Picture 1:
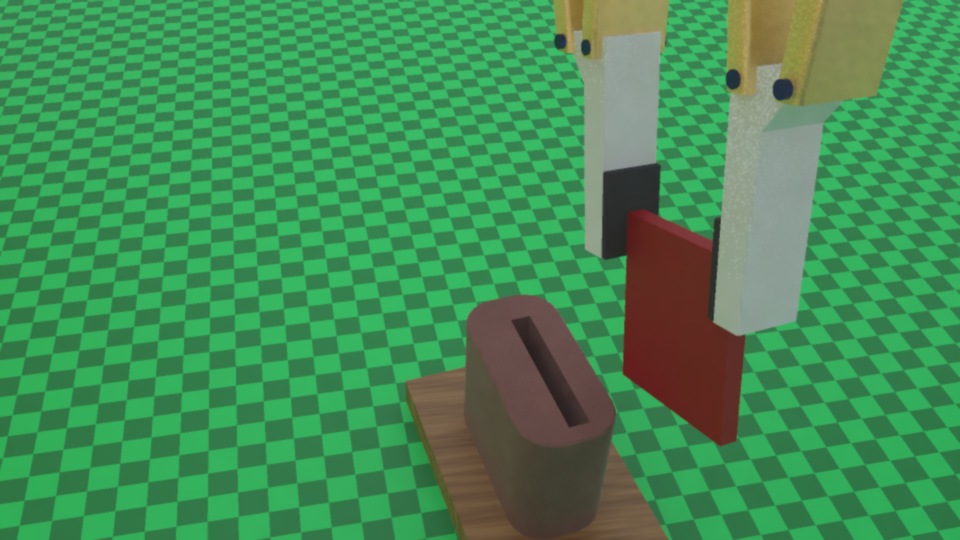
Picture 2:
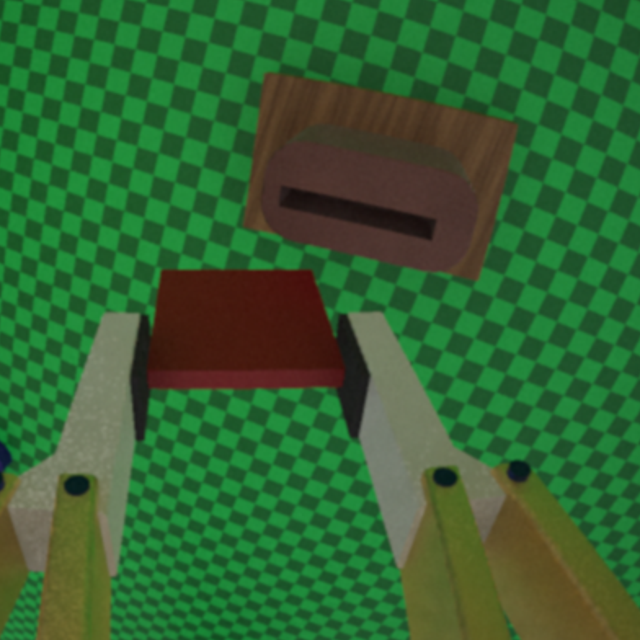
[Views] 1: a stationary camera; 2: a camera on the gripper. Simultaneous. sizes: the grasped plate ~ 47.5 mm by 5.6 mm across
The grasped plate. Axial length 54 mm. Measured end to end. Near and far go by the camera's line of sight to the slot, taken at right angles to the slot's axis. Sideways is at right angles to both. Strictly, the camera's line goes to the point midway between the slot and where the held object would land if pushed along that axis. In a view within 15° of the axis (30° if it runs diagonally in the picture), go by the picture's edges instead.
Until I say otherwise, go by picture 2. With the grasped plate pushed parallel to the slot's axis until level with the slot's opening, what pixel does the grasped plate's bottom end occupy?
[243, 268]
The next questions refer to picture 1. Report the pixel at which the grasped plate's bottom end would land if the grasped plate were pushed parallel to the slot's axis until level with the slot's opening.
[671, 423]
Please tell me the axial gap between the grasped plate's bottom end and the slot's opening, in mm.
7.9 mm
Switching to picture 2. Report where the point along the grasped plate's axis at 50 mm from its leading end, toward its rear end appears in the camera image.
[245, 370]
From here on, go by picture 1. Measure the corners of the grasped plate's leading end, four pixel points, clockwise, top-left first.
[622, 374], [637, 370], [736, 441], [720, 447]
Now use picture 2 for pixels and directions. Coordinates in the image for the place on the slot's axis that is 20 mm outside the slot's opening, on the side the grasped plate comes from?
[350, 231]
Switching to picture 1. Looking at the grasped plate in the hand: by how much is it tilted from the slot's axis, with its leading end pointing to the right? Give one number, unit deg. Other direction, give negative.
+7
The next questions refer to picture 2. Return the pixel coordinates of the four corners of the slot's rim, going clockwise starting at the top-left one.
[281, 185], [437, 219], [431, 240], [277, 206]
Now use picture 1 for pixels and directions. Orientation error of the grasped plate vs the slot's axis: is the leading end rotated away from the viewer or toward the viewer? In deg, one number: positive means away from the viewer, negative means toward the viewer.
-18
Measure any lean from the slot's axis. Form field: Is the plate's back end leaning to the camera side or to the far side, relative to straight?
The back end leans 18° to the far side.
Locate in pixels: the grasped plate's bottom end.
[675, 406]
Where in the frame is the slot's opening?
[548, 368]
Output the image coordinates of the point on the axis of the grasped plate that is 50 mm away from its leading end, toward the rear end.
[684, 246]
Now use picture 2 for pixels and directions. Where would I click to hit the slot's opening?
[356, 212]
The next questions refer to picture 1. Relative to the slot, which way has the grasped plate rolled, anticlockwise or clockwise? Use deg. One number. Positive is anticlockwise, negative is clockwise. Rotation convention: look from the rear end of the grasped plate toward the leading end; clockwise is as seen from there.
+6
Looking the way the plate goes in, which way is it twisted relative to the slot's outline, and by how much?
Counterclockwise, 6°
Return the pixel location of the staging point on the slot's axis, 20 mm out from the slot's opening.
[553, 322]
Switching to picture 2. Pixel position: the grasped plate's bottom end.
[236, 276]
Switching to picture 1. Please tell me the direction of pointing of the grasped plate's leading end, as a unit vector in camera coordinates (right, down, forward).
[0.03, 0.93, 0.36]
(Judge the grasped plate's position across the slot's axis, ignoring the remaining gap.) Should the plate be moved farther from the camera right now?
Yes
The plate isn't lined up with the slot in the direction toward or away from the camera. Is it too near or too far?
Too near
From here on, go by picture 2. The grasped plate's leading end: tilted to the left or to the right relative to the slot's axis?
Left
